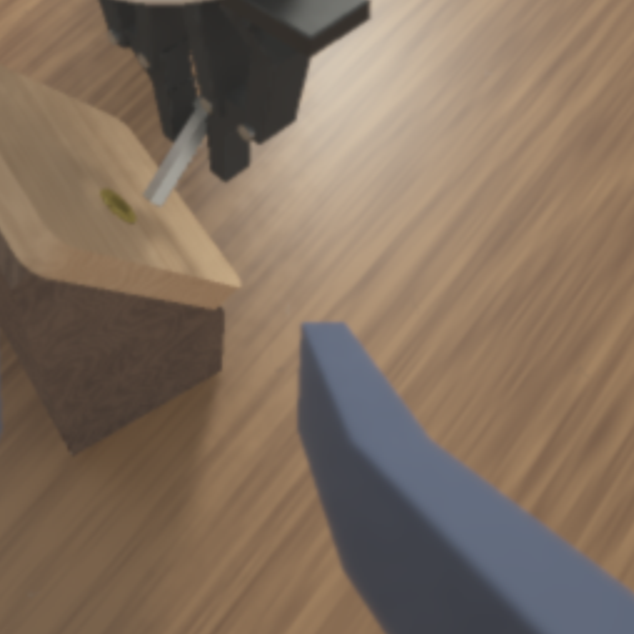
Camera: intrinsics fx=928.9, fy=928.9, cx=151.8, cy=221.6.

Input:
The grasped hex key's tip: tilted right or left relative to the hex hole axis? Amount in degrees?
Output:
right, 12 deg

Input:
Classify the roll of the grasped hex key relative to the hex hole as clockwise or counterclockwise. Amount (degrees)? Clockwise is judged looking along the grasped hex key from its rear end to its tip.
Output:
Unclear from this view: somewhere between 34 deg clockwise and 12 deg counterclockwise. A closer look or another angle would help.

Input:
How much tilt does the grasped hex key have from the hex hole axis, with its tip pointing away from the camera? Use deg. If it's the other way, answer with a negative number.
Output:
-6

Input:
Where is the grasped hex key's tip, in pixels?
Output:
(152,201)

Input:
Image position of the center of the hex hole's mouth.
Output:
(119,204)

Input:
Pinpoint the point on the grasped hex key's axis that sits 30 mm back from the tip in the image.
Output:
(204,117)

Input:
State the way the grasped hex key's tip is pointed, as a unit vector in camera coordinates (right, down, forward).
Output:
[-0.52, 0.83, 0.21]

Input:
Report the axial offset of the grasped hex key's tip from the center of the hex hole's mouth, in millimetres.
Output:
4.7 mm

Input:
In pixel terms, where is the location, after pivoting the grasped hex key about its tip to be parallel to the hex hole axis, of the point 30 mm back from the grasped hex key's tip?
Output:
(220,132)

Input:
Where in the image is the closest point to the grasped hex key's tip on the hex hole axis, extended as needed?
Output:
(130,193)
